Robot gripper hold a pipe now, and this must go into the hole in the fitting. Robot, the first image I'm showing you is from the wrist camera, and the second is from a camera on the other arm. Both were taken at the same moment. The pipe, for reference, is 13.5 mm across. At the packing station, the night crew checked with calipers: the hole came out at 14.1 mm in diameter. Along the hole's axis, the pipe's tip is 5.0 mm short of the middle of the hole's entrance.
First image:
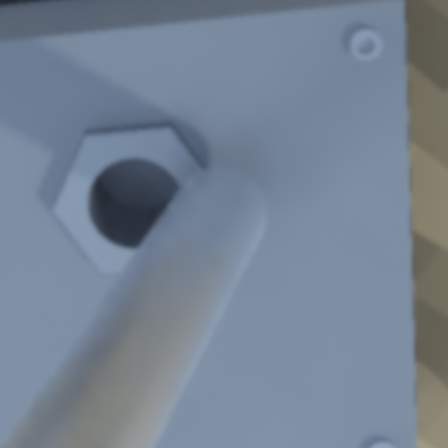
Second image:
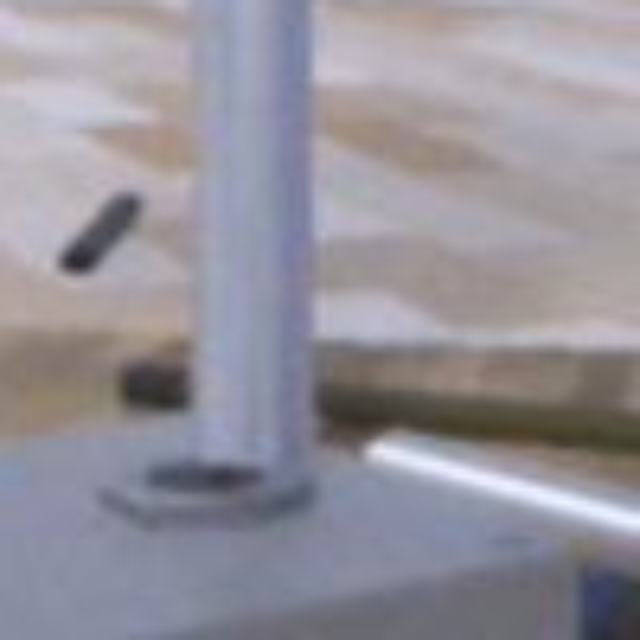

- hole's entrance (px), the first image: [135, 204]
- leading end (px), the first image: [219, 213]
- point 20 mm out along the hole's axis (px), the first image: [125, 254]
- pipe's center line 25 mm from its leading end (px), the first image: [189, 264]
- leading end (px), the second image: [252, 459]
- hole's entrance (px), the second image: [205, 476]
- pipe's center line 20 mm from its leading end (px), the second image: [252, 282]
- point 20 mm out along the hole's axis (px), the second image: [200, 309]
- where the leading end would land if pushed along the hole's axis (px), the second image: [254, 501]
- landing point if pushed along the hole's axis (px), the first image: [220, 201]
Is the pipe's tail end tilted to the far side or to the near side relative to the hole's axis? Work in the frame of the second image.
far side
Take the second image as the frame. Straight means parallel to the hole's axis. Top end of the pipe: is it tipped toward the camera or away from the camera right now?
away
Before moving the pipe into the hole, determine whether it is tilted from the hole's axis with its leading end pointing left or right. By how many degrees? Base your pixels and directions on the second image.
1° left
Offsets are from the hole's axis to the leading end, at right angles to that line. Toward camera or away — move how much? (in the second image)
11 mm away from the camera.
